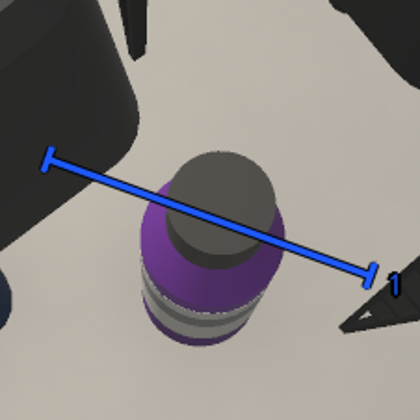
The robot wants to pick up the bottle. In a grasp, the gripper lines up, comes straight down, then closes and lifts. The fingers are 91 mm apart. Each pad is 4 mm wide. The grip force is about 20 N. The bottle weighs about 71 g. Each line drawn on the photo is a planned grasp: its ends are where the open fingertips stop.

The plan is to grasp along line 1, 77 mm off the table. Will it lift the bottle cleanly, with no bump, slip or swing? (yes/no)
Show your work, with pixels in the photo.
Open fingertips: [47, 159] and [370, 275]
Way in: clear.
The fingers overlap it by 7 mm from their tips.
Width at the pads: 27 mm
Once gripped, the pads press on it head-on.
Weight: about 71 g
Center of mass: [207, 259], 2 mm horizontally from the middle of where it's gripped
The pads can hold that.
Answer: yes
